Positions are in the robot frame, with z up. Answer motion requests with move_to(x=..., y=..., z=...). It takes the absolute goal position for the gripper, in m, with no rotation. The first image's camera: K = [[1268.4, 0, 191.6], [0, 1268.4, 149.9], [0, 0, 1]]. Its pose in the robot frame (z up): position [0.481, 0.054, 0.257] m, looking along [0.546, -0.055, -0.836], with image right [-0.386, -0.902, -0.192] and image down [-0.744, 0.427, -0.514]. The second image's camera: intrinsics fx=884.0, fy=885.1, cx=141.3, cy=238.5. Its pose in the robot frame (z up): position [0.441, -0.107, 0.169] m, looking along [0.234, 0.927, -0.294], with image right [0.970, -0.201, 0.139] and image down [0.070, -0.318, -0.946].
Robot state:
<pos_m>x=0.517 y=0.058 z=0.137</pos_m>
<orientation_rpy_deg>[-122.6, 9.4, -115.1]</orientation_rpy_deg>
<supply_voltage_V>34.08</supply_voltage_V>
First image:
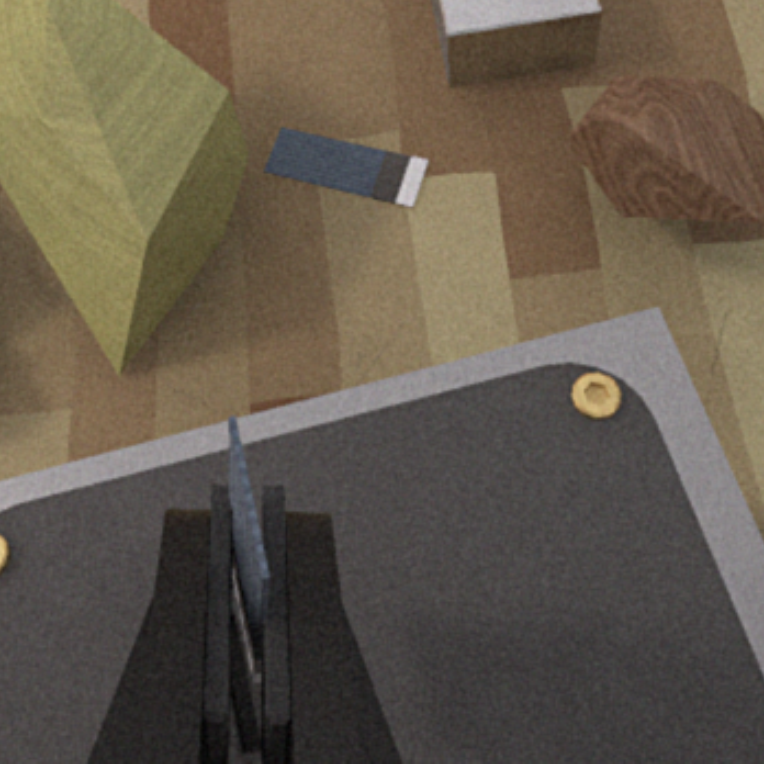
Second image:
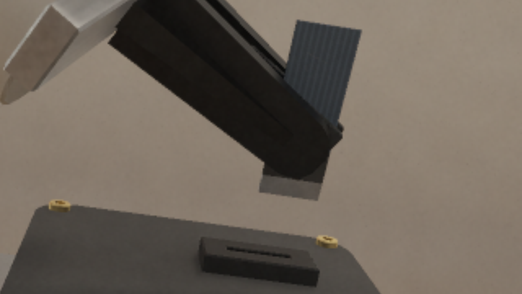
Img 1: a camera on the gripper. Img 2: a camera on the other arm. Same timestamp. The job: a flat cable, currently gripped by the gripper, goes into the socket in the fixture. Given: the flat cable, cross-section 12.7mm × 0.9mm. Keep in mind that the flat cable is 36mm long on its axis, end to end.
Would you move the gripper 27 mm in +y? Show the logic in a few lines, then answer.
Now at x=0.517 y=0.058 z=0.137
Move by x=0.000 y=0.027 z=0.000
x: 0.517 + 0.000 = 0.517
y: 0.058 + 0.027 = 0.085
z: 0.137 + 0.000 = 0.137
=> move_to(x=0.517, y=0.085, z=0.137)
